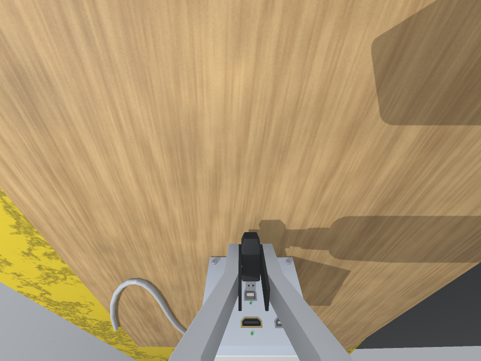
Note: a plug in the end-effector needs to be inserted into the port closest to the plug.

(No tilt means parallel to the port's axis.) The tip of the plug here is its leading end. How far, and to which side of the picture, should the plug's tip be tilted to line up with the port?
3.2° to the left
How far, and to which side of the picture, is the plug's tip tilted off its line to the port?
3.2° to the right
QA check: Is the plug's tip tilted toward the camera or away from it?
The tip is tilted 17.3° toward the camera.
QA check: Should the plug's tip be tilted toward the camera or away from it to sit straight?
The tip should be tilted 17.3° away from the camera.
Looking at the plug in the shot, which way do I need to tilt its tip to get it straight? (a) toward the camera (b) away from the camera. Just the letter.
b
